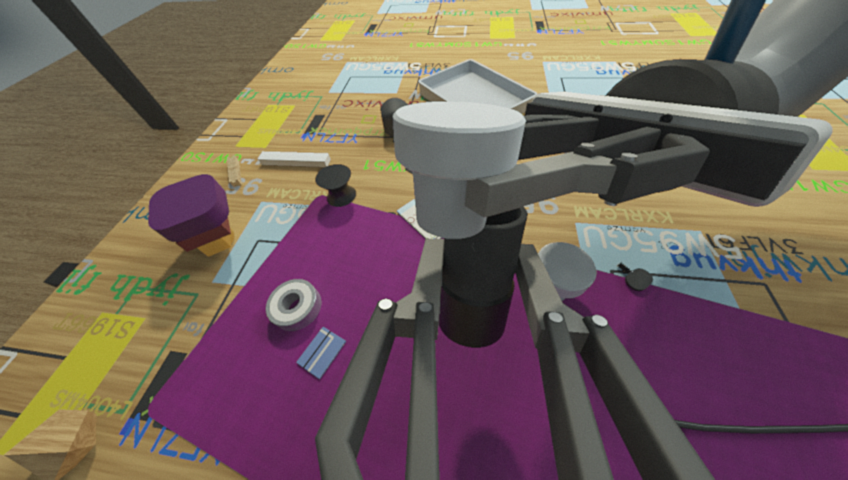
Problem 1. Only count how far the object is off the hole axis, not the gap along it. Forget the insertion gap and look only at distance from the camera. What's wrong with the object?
Too close to the camera.
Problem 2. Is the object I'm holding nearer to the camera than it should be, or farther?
It's nearer than it should be.
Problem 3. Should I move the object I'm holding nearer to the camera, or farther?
I should move it farther.
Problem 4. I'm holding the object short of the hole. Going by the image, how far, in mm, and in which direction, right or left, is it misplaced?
14.6 mm, left
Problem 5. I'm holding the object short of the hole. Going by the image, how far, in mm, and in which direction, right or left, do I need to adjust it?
14.6 mm, right
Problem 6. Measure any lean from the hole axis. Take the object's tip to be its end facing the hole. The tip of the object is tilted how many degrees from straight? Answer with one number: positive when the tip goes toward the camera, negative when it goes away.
-2°
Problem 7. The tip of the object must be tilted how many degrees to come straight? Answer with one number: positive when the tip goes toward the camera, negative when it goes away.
+2°
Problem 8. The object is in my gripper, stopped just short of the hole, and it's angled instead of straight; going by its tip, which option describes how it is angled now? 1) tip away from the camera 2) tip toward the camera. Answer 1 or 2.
1
